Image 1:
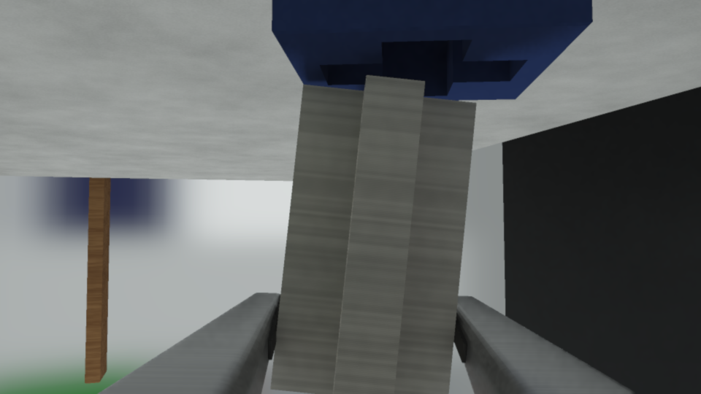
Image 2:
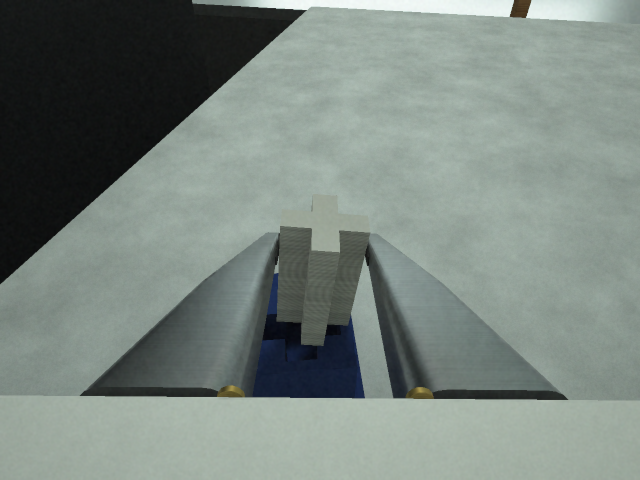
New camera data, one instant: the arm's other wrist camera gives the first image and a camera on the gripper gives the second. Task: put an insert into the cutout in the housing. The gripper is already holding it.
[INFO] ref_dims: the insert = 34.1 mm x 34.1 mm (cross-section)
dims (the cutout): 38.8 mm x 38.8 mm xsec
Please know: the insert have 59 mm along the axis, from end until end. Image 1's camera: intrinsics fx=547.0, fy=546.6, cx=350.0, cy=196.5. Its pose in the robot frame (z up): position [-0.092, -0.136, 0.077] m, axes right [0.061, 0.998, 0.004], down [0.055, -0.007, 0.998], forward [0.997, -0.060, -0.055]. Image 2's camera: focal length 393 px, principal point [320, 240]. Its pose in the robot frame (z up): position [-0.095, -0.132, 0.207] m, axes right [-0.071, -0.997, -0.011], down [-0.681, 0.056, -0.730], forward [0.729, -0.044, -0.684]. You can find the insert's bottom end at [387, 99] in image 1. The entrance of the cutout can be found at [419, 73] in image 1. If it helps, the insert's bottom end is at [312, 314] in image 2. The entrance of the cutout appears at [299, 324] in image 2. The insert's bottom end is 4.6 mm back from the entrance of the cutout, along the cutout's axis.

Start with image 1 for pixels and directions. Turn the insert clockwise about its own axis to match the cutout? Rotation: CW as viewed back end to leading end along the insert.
no
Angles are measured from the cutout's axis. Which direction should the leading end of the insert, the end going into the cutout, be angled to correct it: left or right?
left
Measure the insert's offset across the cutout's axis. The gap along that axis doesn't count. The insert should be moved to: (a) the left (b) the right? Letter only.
b
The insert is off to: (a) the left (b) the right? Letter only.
a
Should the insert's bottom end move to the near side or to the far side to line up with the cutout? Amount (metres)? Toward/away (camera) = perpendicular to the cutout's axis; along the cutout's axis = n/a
0.0017 m to the near side
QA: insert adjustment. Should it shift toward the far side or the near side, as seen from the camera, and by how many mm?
Near side, 1.7 mm
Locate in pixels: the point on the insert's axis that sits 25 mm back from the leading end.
[375, 220]
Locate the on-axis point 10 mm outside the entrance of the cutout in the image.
[420, 122]
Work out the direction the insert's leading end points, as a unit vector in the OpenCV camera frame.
[0.10, -0.99, 0.04]
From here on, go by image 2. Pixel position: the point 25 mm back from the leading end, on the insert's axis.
[317, 280]
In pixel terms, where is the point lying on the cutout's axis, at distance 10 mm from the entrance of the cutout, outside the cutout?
[299, 312]
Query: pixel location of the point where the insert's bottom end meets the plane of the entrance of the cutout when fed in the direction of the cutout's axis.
[312, 320]
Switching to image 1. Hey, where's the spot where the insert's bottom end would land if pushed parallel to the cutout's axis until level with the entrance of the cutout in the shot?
[387, 76]
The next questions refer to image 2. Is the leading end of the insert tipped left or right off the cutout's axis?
left
